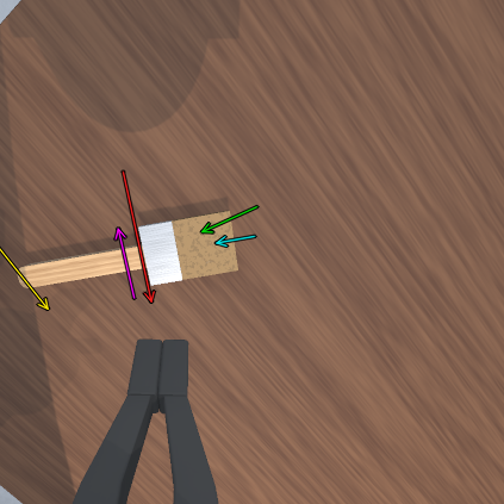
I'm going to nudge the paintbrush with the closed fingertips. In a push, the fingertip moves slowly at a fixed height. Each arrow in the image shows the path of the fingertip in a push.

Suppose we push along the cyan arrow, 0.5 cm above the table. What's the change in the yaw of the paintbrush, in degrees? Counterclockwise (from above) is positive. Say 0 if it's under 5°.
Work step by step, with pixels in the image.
The push goes from (254, 236) to (216, 243).
In the image, it goes mostly left.
The center of mass is at (147, 255).
The push's line passes through the center of mass.
Pushing left, through the center of mass, slides it with almost no turn.
Answer: 0
